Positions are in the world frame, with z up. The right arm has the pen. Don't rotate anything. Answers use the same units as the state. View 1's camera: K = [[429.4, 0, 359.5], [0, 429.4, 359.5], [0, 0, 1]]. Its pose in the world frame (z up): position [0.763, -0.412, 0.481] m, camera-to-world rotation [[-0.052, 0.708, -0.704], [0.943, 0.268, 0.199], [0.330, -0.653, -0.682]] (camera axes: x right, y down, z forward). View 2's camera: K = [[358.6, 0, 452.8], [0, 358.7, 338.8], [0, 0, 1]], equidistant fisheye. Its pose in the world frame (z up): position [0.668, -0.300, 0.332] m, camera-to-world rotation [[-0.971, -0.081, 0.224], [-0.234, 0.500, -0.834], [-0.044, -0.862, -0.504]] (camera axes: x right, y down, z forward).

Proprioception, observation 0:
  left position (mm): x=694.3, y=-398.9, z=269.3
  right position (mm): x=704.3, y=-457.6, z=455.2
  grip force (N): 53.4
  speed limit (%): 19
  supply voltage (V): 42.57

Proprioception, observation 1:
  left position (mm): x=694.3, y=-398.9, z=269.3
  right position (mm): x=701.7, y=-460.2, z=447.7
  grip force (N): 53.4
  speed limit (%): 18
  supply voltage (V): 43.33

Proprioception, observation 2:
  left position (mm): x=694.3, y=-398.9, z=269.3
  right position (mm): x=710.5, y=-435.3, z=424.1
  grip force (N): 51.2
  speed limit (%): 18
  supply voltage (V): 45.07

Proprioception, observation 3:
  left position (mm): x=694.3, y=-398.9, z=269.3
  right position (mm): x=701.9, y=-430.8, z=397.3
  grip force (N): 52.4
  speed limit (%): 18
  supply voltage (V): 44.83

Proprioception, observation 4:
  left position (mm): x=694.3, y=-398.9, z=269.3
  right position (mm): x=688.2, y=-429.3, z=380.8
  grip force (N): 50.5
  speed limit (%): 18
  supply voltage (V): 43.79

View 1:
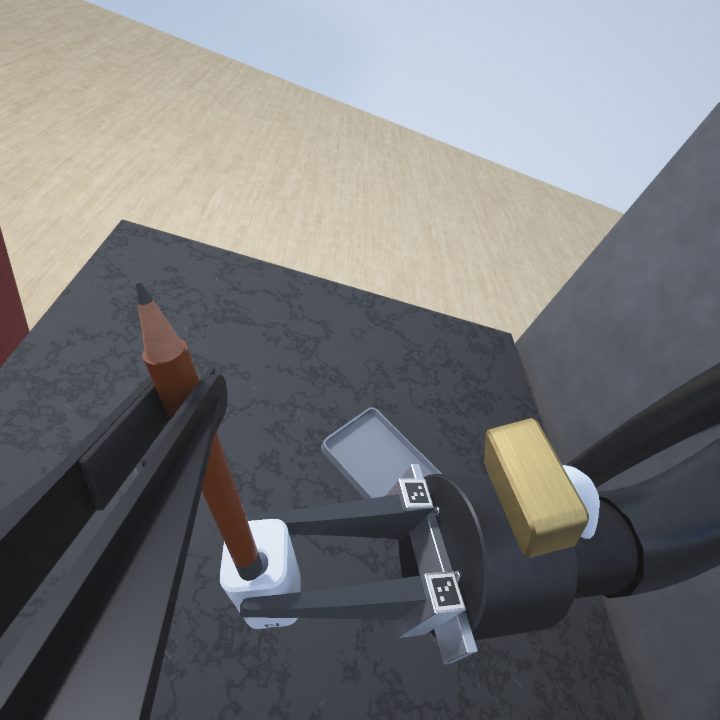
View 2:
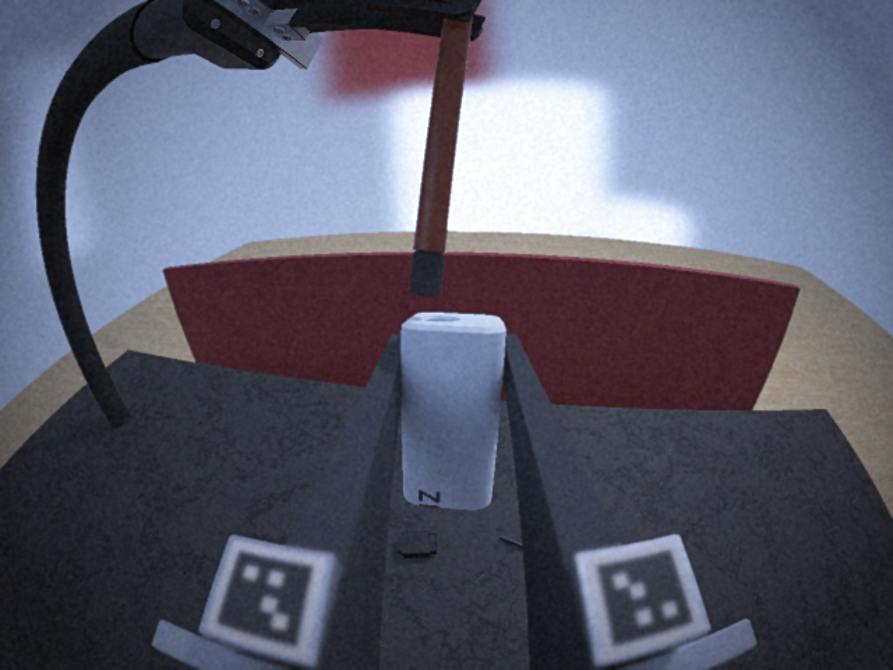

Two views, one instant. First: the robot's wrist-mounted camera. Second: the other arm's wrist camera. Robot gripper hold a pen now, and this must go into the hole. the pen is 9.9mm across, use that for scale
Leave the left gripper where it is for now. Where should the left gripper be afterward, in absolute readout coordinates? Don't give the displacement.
x=694.3, y=-398.9, z=269.3
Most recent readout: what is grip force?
50.5 N
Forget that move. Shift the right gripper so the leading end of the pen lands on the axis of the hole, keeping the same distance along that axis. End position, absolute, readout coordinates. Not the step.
x=683.4, y=-429.7, z=380.7
